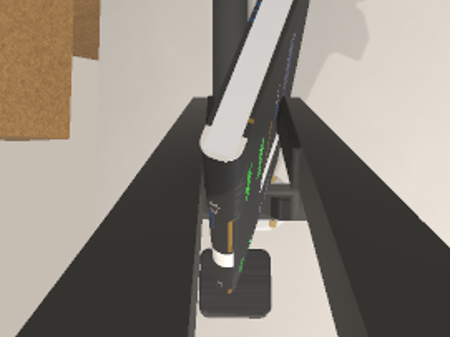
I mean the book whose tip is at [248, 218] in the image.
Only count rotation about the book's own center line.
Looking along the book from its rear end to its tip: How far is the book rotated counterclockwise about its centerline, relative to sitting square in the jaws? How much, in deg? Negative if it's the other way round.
-20

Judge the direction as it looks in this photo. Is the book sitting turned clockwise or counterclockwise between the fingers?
clockwise

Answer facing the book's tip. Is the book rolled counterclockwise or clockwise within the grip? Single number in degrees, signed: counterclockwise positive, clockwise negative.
20
